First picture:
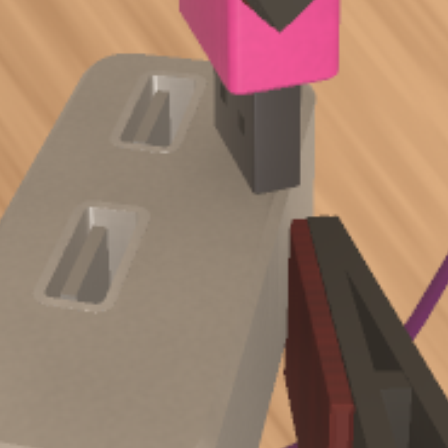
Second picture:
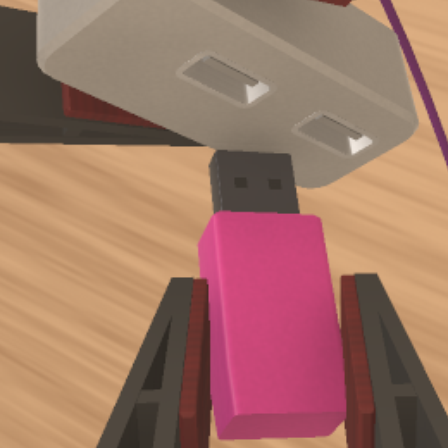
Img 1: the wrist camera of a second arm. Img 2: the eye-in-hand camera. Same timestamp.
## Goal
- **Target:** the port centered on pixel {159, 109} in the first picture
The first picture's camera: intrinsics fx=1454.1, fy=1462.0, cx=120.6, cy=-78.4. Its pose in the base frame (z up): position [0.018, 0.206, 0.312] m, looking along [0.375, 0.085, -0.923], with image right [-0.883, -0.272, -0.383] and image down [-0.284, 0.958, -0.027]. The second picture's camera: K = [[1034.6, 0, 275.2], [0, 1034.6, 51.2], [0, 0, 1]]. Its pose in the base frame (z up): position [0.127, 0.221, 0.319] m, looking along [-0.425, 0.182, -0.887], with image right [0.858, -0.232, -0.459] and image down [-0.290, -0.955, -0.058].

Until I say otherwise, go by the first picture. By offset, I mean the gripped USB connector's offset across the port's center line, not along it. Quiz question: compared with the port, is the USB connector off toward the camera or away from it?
Toward it
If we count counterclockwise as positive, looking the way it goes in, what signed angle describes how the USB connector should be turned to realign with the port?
-30°
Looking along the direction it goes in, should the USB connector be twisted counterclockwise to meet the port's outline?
No.
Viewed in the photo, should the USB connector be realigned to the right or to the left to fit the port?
Left
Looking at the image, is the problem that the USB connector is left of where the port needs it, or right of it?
It's right of it.
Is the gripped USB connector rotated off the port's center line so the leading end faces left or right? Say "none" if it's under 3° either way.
none
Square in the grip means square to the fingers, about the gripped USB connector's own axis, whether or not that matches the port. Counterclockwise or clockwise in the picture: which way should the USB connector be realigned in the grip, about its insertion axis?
counterclockwise
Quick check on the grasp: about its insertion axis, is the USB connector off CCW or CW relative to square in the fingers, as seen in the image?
CW
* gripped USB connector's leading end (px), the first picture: (255, 156)
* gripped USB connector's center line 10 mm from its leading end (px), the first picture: (255, 64)
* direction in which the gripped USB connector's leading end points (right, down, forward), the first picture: [0.04, 0.90, 0.43]
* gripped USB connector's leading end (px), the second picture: (249, 158)
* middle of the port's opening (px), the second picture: (336, 135)
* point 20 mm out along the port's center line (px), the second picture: (358, 254)
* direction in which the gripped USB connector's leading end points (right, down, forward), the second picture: [-0.12, -0.79, 0.60]
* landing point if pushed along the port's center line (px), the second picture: (248, 152)
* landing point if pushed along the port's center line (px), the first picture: (255, 166)
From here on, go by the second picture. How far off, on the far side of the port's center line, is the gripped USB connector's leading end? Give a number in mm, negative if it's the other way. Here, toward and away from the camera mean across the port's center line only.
0.9
